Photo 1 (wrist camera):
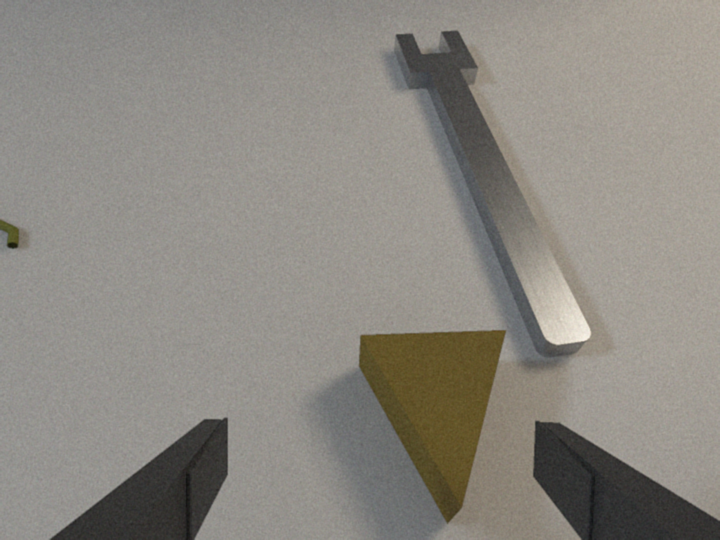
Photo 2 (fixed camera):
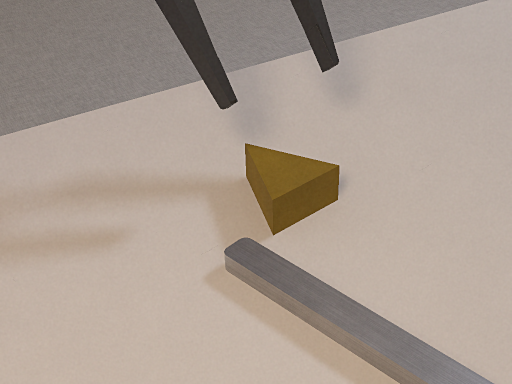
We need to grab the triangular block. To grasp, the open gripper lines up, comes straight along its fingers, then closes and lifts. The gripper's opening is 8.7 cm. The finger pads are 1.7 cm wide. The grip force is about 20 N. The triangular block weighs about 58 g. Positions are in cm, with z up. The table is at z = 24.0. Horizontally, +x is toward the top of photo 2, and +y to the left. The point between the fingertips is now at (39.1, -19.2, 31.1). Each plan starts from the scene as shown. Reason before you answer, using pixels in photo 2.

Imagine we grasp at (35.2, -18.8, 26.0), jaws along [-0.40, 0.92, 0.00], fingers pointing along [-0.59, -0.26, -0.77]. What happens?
Open fingertips: (224, 190) and (333, 160)
Their height above the table: 2.0 cm
Way in: clear.
The fingers overlap it by 2.1 cm from their tips.
Width at the pads: 4.0 cm
Once gripped, the pads press on it about 25° from head-on.
Weight: about 58 g
Center of mass: (285, 185)
The pads can hold that.
Answer: It's held firmly, and lifts cleanly.

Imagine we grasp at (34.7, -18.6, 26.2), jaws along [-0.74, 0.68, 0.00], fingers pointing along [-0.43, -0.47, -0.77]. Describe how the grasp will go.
Open fingertips: (235, 203) and (315, 150)
Their height above the table: 2.2 cm
Way in: clear.
The fingers overlap it by 1.7 cm from their tips.
Width at the pads: 4.1 cm
Once gripped, the pads press on it about 25° from head-on.
Weight: about 58 g
Center of mass: (285, 185)
The pads can hold that.
Answer: It's held firmly, and lifts cleanly.

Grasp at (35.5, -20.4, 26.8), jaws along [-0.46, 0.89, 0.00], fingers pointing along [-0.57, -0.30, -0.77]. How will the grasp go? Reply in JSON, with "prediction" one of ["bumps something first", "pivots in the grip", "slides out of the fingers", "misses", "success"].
Open fingertips: (247, 179) and (352, 146)
Their height above the table: 2.8 cm
Way in: clear.
The fingers overlap it by 1.0 cm from their tips.
They meet a corner or a slope.
That's too steep for friction to hold.
Answer: {"prediction": "slides out of the fingers"}

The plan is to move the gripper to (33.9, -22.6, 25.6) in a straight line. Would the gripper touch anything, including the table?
Path of the gripper's tip: (282, 86) to (333, 188)
Height above the table: 7.1 cm to 1.6 cm
After 5.3 cm, a finger hits the triangular block at (261, 175).
Answer: Yes

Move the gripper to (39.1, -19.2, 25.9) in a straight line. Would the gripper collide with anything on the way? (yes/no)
Path of the gripper's tip: (282, 86) to (282, 147)
Height above the table: 7.1 cm to 1.9 cm
Nothing is in the way.
Answer: no
